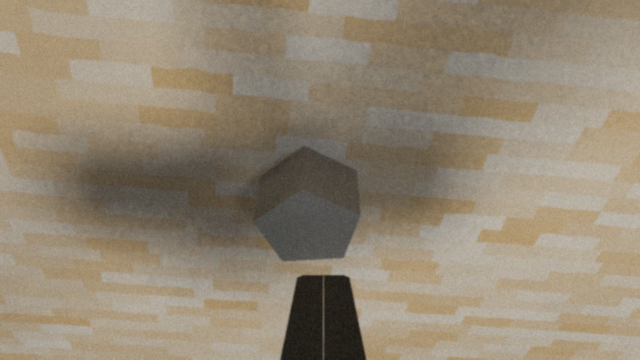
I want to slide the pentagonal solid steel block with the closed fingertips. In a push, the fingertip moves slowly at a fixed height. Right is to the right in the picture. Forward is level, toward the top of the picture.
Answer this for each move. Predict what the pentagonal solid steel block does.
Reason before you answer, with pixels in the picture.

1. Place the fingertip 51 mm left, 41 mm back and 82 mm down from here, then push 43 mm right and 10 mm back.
Center of mass: (309, 207)
Path: (204, 189) to (304, 206)
The line of the push goes through the center of mass.
That leaves almost no lever to turn it.
Answer: It slides along with almost no turn.
